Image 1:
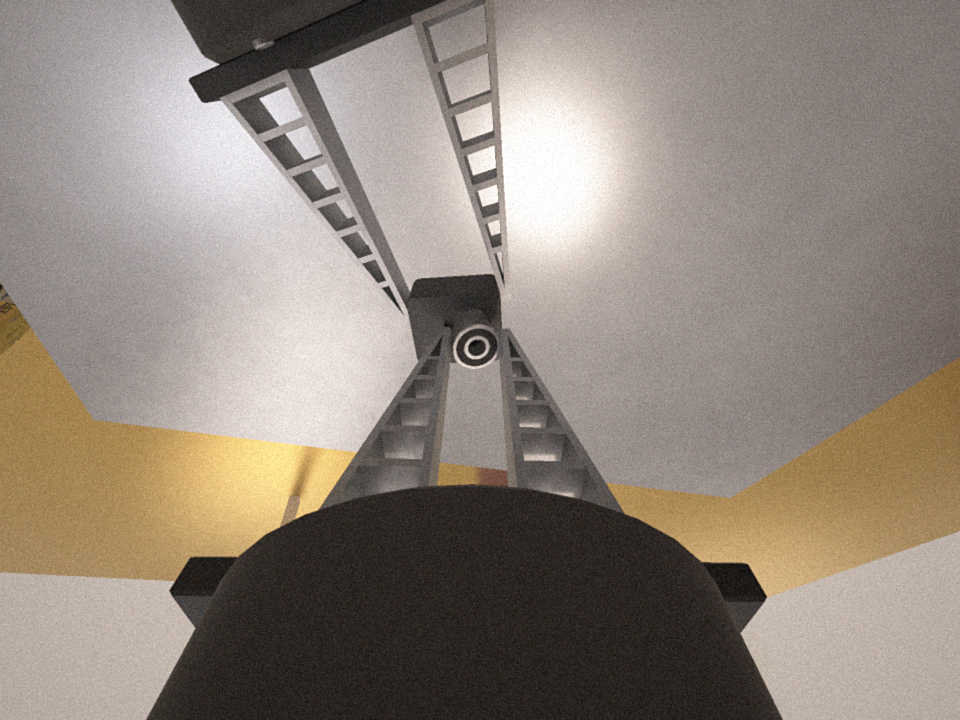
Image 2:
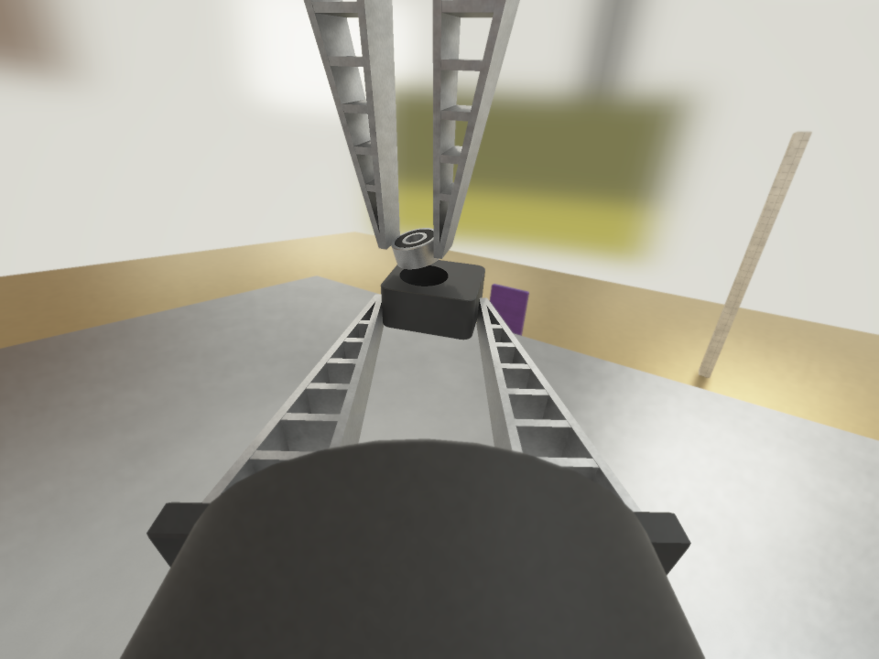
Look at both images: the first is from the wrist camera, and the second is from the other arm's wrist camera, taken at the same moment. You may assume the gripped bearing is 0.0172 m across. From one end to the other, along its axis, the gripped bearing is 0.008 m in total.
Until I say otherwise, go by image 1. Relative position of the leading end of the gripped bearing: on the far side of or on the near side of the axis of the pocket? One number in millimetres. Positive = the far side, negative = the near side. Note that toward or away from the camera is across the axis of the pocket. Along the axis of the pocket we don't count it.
0
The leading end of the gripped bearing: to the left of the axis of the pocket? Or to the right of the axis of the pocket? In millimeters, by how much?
2 mm right
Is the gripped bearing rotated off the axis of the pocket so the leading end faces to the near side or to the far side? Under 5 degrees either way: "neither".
Far side
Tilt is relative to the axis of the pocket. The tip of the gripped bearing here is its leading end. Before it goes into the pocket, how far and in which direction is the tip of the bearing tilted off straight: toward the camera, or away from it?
7.6° away from the camera
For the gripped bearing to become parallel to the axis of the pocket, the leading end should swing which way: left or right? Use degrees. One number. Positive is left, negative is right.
-12.8
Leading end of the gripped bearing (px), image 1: (472, 338)
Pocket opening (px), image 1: (468, 328)
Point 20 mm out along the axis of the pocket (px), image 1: (466, 359)
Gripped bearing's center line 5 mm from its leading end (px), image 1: (475, 344)
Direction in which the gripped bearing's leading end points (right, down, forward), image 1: [-0.23, -0.47, 0.85]
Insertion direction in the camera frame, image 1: [0.00, -0.58, 0.81]
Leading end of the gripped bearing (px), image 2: (419, 257)
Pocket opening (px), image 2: (424, 275)
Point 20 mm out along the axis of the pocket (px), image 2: (424, 221)
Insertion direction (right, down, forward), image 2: [-0.04, 0.83, 0.56]
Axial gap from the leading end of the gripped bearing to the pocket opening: 7 mm
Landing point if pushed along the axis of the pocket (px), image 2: (419, 274)
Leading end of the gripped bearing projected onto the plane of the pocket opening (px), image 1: (472, 329)
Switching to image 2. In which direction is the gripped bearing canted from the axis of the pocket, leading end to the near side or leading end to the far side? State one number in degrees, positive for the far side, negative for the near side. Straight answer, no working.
+2.1
